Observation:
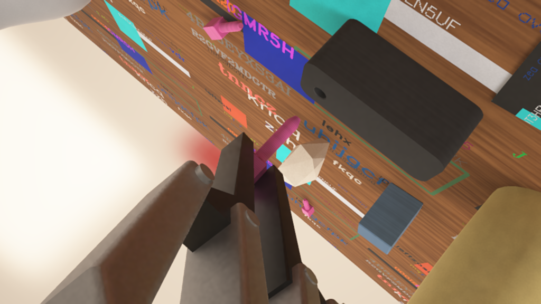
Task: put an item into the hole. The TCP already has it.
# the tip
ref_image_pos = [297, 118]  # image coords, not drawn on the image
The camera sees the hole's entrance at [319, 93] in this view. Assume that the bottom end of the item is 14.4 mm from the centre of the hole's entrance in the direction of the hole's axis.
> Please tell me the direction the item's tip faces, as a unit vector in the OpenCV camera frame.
[0.67, -0.71, 0.22]

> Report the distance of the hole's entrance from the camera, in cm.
16.4 cm

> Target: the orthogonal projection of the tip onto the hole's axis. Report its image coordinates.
[296, 118]

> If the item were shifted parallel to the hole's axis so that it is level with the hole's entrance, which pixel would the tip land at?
[320, 93]

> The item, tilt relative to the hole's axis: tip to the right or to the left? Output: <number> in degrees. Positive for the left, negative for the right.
-0.8

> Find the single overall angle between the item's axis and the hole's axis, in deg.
2.1
